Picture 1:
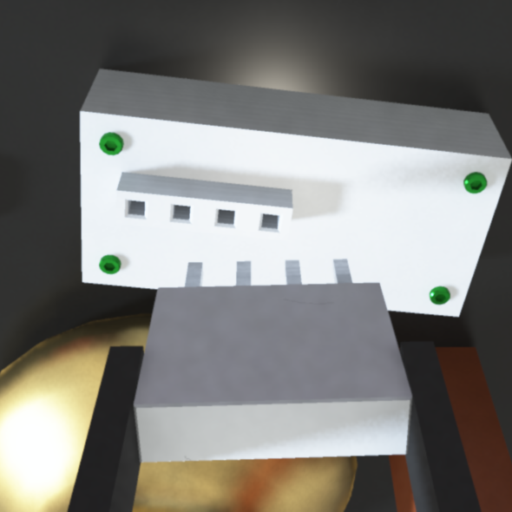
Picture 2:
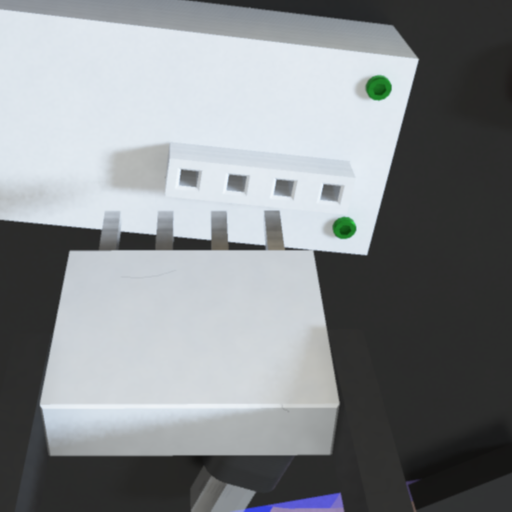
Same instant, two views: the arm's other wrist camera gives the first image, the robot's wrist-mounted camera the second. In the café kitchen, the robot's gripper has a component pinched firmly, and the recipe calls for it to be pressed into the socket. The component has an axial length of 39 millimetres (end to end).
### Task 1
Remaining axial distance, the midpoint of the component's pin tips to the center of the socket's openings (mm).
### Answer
12 mm

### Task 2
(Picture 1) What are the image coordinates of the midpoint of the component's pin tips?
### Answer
[268, 266]

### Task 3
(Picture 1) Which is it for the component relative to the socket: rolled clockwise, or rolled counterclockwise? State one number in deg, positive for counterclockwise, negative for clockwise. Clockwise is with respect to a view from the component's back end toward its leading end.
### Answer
7.6

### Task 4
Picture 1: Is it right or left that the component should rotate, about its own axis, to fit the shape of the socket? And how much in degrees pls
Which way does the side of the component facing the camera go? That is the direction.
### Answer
7.6° right

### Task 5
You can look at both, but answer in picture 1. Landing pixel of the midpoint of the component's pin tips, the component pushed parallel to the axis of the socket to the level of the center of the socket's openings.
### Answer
[268, 223]

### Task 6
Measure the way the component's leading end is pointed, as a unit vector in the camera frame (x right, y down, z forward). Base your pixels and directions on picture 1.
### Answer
[-0.04, -0.43, 0.90]

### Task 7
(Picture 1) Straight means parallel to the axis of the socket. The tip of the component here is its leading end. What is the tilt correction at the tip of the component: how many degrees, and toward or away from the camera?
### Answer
7.9° toward the camera

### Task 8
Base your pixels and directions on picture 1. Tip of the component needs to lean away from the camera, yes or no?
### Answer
No

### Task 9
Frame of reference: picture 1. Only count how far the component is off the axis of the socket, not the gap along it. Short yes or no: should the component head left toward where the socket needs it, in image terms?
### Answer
Yes

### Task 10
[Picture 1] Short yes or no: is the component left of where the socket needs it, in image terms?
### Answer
No

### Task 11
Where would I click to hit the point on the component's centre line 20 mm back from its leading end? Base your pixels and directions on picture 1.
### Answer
[270, 337]

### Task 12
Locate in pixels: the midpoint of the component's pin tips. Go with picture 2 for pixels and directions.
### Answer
[192, 216]

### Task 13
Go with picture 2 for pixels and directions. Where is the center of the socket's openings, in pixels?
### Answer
[260, 187]

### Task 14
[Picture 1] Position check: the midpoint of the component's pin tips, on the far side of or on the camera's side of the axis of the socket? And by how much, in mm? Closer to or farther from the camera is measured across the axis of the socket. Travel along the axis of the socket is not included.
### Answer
1 mm to the far side

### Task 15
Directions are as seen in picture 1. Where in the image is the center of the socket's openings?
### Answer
[203, 216]

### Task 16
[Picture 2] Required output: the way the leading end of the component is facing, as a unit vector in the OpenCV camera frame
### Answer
[-0.01, -0.58, 0.81]

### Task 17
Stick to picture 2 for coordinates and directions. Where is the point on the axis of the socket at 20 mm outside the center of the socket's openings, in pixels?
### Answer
[272, 252]

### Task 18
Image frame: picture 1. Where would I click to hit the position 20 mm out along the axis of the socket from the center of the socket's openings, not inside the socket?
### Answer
[194, 288]

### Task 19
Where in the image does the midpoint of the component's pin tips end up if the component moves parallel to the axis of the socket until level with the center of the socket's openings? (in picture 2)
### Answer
[191, 178]

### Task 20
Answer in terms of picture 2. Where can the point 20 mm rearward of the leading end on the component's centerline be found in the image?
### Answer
[191, 310]
